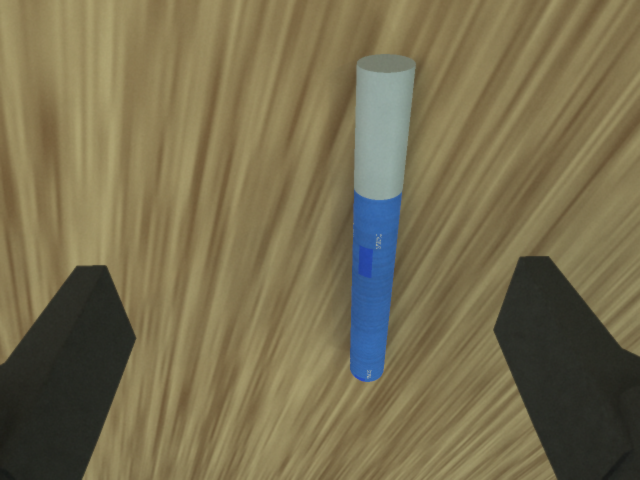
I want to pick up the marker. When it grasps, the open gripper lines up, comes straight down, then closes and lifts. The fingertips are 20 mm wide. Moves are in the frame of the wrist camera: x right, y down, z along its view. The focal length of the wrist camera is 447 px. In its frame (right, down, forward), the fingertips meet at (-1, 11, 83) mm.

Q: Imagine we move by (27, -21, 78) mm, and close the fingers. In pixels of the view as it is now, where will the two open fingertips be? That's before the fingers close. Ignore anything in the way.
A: (294, 213) and (491, 209)

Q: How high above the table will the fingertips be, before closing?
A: 4 mm

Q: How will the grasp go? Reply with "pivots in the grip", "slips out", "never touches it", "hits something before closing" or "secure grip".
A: secure grip
